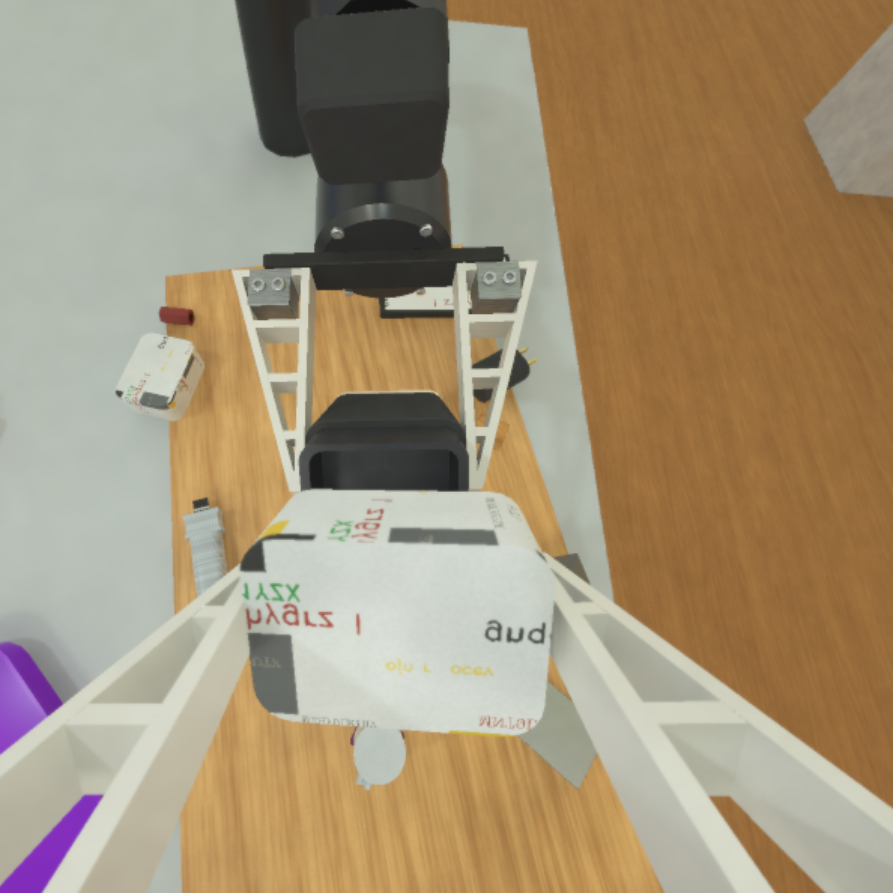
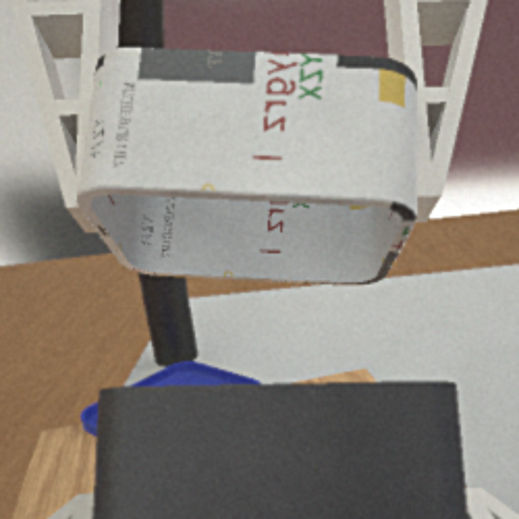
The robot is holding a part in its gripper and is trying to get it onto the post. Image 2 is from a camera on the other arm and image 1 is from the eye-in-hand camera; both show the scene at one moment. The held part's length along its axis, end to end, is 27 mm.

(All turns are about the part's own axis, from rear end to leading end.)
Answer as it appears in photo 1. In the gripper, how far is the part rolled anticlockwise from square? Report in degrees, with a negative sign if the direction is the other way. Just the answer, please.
0

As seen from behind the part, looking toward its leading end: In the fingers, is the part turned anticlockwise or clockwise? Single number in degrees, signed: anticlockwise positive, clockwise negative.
0
